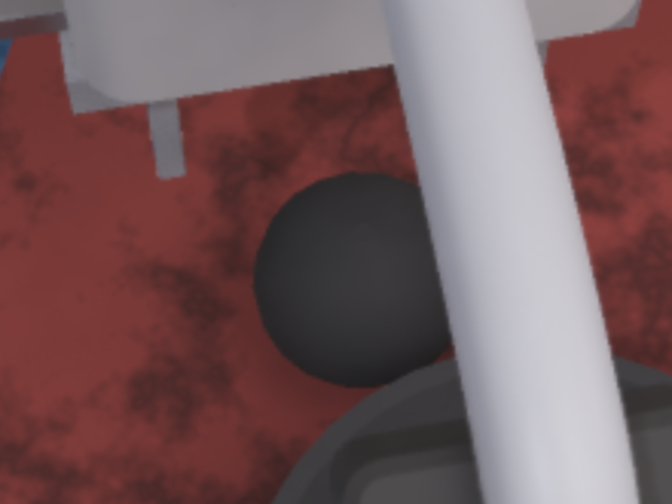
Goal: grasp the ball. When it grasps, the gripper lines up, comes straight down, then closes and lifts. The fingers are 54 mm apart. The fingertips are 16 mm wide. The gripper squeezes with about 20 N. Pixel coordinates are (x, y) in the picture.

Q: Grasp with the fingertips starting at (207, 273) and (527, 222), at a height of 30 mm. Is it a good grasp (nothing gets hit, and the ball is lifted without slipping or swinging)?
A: No.
